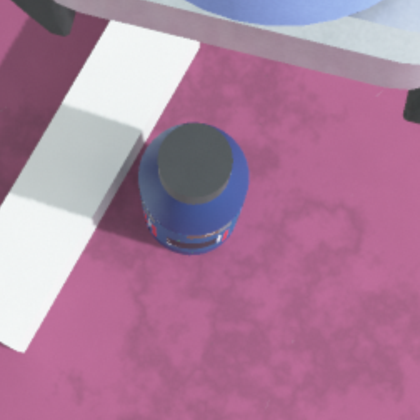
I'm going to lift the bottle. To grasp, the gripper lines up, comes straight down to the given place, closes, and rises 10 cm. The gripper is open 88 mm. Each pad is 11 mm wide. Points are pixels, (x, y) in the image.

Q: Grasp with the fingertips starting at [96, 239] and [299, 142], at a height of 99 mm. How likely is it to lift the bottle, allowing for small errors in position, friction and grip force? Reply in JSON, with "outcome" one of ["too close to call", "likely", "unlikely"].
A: {"outcome": "too close to call"}
